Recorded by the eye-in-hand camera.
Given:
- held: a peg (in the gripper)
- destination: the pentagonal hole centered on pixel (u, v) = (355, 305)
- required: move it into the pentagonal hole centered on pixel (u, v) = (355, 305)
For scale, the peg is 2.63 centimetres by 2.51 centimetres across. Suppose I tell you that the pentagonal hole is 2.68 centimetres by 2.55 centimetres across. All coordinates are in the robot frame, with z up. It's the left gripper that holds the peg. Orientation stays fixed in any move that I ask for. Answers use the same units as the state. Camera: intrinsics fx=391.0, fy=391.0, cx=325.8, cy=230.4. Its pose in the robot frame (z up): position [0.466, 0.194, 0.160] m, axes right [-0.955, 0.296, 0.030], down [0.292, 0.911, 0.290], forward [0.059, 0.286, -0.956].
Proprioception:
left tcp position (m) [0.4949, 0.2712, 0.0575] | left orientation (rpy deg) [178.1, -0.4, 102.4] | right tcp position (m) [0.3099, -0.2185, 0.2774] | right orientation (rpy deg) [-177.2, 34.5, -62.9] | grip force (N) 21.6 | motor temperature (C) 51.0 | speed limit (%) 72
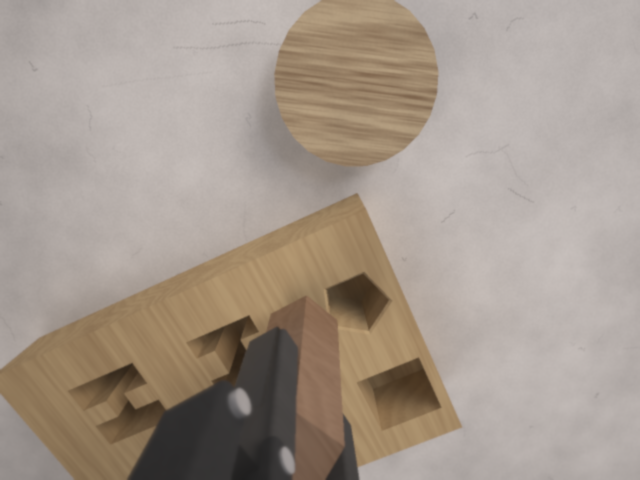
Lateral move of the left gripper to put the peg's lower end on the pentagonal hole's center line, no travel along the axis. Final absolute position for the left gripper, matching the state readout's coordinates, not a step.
[0.4729, 0.2733, 0.0575]
